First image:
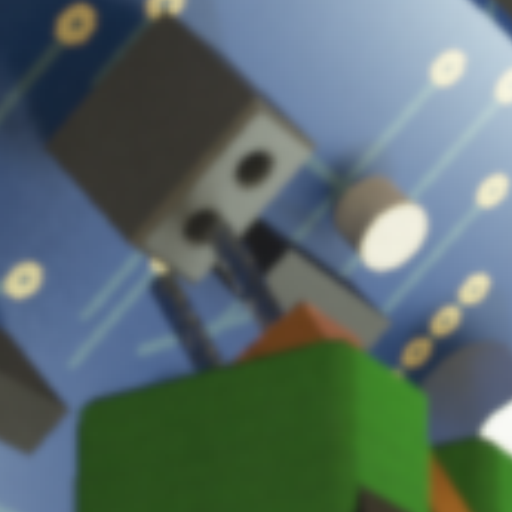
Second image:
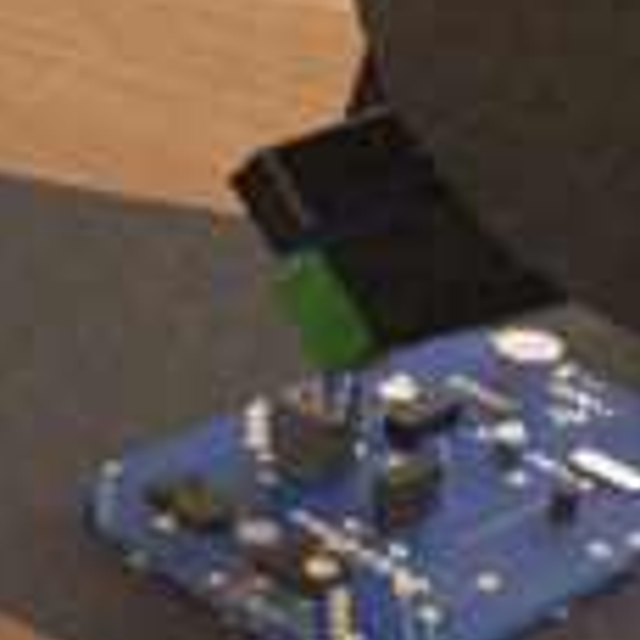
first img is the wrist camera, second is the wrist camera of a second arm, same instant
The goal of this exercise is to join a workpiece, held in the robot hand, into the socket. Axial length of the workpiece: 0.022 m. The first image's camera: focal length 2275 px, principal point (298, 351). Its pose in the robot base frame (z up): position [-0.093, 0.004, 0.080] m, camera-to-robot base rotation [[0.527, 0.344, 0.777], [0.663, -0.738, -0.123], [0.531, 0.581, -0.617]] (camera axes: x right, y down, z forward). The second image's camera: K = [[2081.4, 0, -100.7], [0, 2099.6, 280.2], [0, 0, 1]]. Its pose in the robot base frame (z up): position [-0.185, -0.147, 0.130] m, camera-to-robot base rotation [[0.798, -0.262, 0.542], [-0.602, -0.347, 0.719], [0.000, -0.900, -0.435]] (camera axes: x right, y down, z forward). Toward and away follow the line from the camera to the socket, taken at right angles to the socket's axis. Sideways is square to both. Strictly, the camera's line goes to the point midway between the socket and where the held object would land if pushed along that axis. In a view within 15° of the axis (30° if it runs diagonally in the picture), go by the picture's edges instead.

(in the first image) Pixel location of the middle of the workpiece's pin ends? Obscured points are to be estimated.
(190, 257)

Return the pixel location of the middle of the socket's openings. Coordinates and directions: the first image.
(228, 198)

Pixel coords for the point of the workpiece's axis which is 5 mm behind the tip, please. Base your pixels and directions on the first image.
(235, 333)

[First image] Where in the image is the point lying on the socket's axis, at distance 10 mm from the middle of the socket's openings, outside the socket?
(349, 325)

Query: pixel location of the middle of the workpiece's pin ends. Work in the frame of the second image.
(338, 407)

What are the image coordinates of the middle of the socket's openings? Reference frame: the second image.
(317, 401)

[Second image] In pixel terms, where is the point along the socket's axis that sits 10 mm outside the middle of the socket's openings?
(324, 324)

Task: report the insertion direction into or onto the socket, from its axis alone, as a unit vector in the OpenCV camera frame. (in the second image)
[0.00, 0.90, 0.44]

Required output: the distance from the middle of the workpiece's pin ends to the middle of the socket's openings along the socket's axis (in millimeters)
0.5

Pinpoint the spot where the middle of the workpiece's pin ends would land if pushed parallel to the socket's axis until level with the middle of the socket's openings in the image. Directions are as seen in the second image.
(338, 411)

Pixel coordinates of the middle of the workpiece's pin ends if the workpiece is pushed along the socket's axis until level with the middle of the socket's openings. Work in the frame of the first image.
(184, 251)

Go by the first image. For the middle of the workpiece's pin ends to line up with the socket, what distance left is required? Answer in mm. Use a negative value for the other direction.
-3.1

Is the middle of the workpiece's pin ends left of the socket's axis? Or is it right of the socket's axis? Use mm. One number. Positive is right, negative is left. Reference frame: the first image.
-3.1

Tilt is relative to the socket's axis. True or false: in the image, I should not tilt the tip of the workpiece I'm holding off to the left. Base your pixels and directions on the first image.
False

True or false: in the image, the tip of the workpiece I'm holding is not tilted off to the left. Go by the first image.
True

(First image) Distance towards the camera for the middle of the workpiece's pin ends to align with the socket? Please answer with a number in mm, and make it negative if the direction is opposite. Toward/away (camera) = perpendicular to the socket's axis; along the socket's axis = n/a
0.6

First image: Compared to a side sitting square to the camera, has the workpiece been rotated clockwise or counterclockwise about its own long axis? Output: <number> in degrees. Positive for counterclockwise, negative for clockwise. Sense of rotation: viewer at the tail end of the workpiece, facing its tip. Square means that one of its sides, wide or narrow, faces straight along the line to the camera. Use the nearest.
17
